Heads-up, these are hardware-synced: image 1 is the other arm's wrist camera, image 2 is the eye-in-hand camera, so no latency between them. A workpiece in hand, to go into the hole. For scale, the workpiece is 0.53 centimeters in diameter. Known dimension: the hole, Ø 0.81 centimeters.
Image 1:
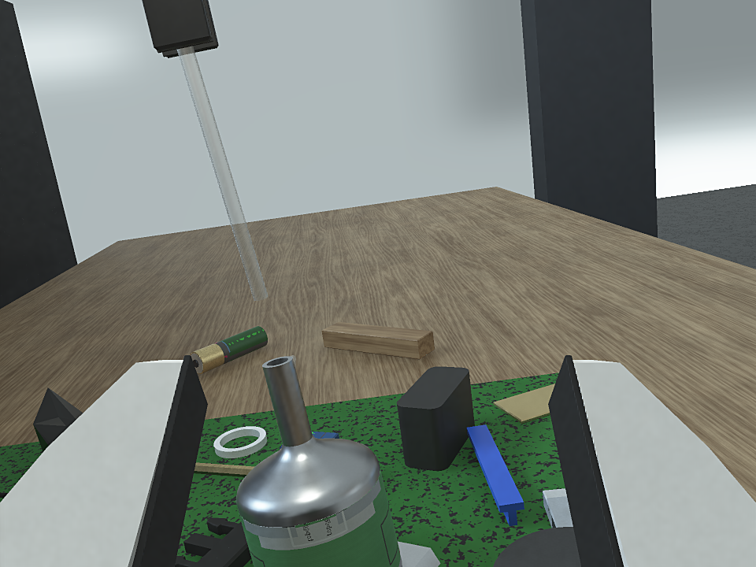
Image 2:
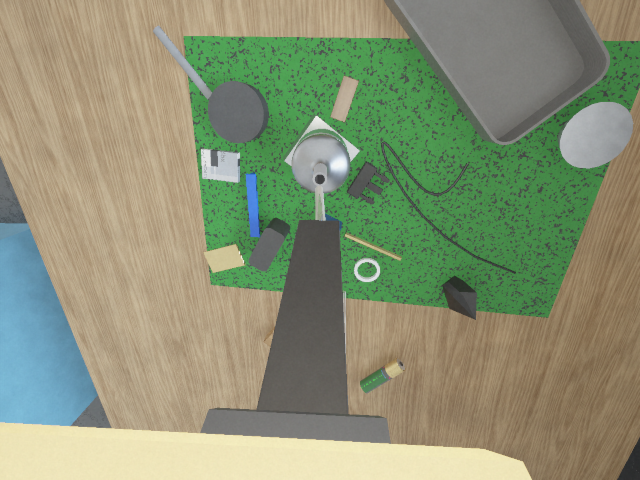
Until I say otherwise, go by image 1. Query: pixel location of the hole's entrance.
[277, 361]
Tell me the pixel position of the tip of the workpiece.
[261, 298]
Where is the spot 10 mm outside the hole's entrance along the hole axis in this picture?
[270, 336]
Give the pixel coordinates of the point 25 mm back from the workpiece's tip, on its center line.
[240, 231]
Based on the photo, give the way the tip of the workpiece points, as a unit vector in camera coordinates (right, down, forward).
[0.24, 0.94, 0.24]
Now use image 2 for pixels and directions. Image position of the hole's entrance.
[319, 179]
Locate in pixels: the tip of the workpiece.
[319, 189]
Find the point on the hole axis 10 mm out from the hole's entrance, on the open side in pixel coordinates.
[319, 182]
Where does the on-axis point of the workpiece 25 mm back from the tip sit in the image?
[319, 198]
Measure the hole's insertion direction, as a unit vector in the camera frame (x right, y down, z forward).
[0.04, -0.44, 0.90]
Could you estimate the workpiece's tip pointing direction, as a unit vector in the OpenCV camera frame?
[0.01, -0.39, 0.92]
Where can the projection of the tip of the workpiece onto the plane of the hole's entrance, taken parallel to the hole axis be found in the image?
[319, 179]
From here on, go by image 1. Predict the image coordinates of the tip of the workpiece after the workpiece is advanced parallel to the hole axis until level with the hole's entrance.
[277, 361]
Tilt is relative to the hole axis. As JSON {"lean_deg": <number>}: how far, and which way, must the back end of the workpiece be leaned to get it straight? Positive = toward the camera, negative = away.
{"lean_deg": -3}
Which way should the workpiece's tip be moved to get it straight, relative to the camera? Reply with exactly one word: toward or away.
toward
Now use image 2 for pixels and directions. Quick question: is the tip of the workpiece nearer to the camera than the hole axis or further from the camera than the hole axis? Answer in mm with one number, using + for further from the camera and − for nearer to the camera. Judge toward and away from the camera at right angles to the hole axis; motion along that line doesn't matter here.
0.4
